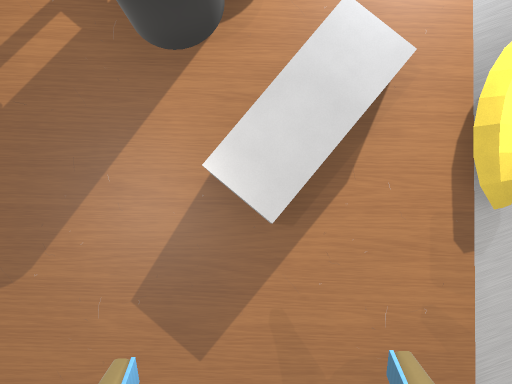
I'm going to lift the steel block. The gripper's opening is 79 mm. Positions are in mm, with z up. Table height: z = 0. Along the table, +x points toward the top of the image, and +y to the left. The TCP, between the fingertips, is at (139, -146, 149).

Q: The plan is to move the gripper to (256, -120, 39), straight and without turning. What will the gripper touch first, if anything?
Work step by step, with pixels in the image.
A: Path of the gripper's tip: (262, 365) to (215, 100)
Height above the table: 149 mm to 39 mm
After 155 mm, a finger hits the steel block at (285, 113).
Answer: The steel block

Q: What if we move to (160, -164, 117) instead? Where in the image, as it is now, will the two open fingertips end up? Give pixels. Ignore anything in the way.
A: (205, 284) and (405, 279)

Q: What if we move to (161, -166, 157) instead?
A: (197, 301) and (461, 294)

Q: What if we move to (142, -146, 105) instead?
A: (167, 324) and (354, 319)
